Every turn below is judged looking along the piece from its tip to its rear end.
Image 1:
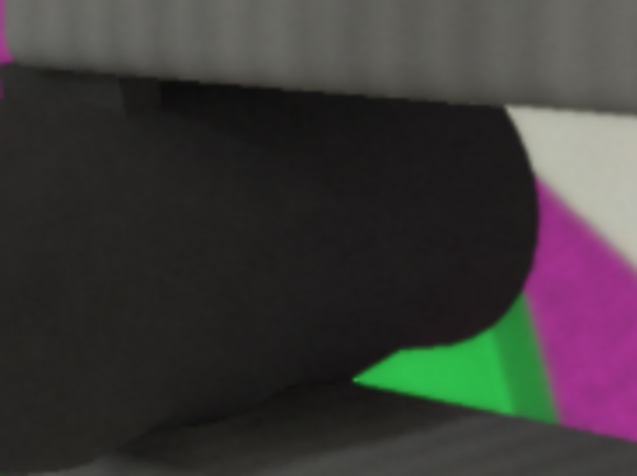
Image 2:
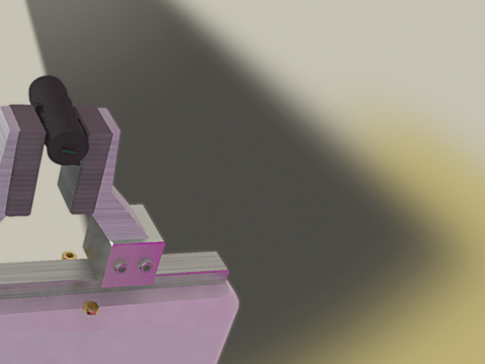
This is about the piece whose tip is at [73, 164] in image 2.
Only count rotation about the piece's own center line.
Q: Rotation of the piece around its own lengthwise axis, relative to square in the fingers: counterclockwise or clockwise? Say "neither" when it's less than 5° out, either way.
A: Clockwise
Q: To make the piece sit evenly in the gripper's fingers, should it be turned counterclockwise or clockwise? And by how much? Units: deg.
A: Counterclockwise, 9°
